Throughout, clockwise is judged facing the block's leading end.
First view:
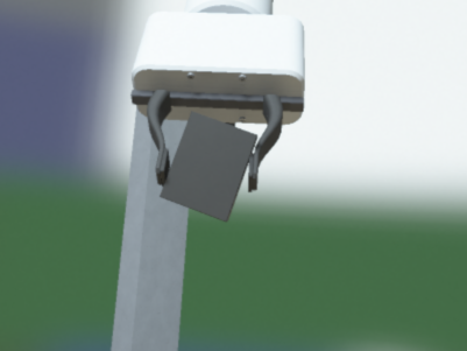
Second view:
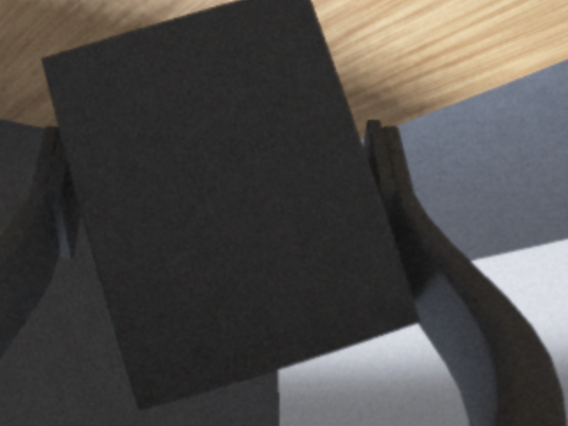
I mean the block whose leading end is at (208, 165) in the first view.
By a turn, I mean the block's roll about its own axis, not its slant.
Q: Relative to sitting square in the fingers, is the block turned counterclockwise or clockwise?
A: clockwise
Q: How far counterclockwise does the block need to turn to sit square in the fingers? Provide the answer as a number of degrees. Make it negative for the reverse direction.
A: 17
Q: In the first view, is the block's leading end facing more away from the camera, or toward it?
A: toward
